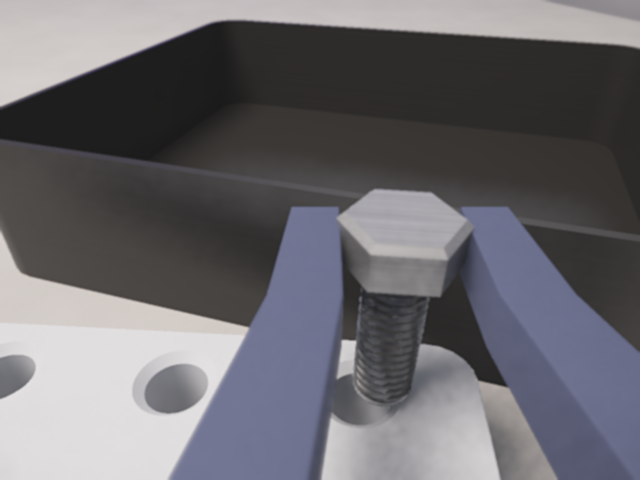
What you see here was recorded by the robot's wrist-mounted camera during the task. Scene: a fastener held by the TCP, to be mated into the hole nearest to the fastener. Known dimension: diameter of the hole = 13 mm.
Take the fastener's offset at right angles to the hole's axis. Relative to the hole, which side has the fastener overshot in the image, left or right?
Right
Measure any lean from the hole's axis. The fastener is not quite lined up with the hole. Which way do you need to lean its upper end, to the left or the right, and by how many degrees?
To the left, 2°
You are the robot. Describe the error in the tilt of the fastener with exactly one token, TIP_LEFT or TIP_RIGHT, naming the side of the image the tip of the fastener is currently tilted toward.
TIP_LEFT
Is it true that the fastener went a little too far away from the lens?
Yes
